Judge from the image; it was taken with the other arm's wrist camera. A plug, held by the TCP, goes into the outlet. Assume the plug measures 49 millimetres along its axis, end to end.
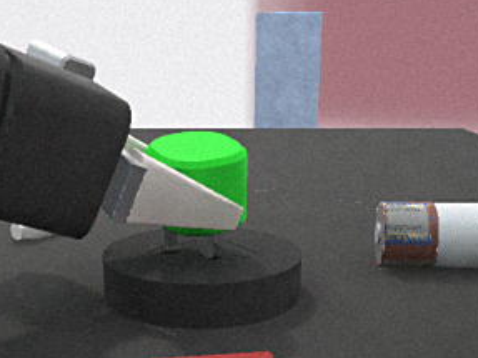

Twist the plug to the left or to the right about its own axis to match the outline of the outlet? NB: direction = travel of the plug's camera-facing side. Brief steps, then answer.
Across its tip, its midline runs from (171, 254) to (226, 241)
Matched to the outlet, that would run from (173, 256) to (223, 239)
So it's rolled about 10° to the left
Answer: right

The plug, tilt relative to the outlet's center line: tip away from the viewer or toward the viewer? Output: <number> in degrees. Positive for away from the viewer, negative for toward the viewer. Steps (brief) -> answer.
If it were straight, the plug would be seen about 74° from end-on
It's seen about 63° from end-on
Its tail end leans 74 - 63 = 11° toward the viewer, so its tip points away from the viewer
Answer: 11

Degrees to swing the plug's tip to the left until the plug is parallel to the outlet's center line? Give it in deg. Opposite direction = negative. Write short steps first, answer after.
Tip at (199, 247)
30 mm back along its center line: (197, 186)
If it were straight, that would be at (198, 183)
The difference has a component of 1.7 px to the left
At about 2.25 px/mm, that's 1.7 / 2.25 = 0.8 mm
Its tail end leans asin(0.8 / 30) = 2° that way, so its tip points to the right
Answer: 2

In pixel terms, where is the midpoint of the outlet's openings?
(201, 252)

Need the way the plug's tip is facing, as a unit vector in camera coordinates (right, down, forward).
[0.04, 0.89, 0.46]

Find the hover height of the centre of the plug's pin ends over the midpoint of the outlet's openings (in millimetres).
2.0 mm

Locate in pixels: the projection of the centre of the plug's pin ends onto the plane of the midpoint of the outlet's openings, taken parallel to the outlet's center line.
(199, 251)
